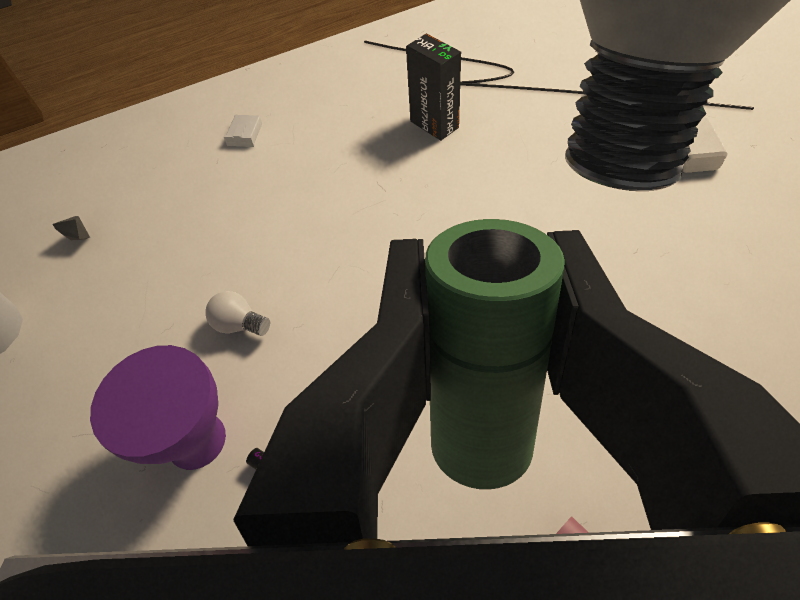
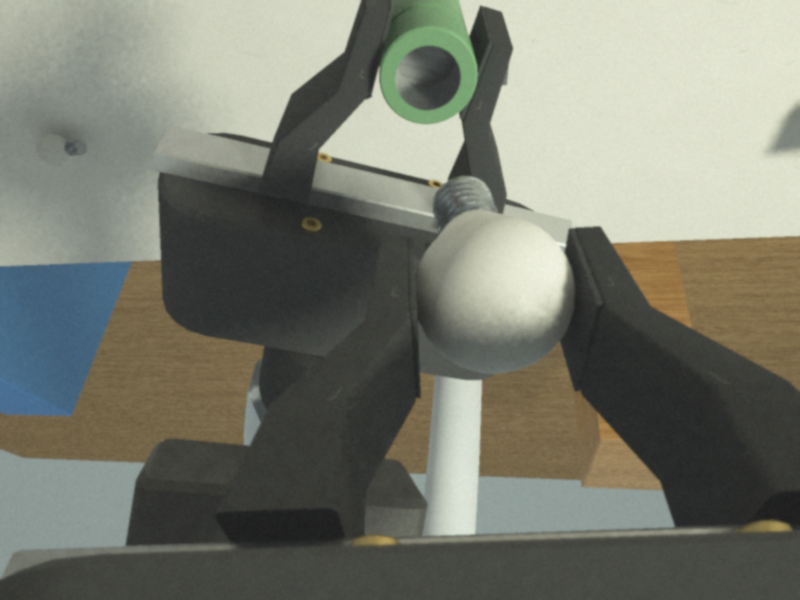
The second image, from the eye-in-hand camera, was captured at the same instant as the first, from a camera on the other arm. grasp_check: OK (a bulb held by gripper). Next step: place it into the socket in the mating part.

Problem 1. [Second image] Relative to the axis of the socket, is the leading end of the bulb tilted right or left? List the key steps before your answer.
Leading end at (460, 201)
30 mm back along its center line: (496, 306)
If it were straight, that would be at (477, 307)
The difference has a component of 19.7 px right
At about 6.35 px/mm, that's 19.7 / 6.35 = 3.1 mm
Its back end leans asin(3.1 / 30) = 6° that way, so its leading end points left
So: left

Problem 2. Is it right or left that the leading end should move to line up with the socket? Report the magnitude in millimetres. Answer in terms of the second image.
left, 3.2 mm

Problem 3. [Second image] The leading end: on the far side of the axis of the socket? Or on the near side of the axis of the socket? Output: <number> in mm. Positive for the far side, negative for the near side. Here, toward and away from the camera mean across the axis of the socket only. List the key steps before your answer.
The second image: leading end at (460, 201), socket at (428, 79)
The first image: leading end at (620, 166), socket at (493, 254)
Let g be the gap along the axis, d the offset away from the second image's camera, and s the offset to the right in the second image
s ≈ 3.2 mm
In the second image it looks 23.1 mm out along the axis: 0.38 g + 0.92 d - 0.03 s = 23.1
In the first image it looks 9.7 mm out along the axis: 0.81 g - 0.47 d + 0.34 s = 9.7
Solving: g = 20.4 mm, d = 16.8 mm
So: 16.8
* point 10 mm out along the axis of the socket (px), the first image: (497, 193)
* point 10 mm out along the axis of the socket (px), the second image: (430, 100)
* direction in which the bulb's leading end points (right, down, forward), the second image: [-0.11, -0.68, 0.72]
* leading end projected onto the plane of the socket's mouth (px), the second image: (453, 149)
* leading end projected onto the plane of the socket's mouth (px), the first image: (588, 313)

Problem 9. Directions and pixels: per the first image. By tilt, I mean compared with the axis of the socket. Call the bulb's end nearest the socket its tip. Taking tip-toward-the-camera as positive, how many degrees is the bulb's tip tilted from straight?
3 degrees

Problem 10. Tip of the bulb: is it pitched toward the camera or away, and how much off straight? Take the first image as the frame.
Toward, 3°
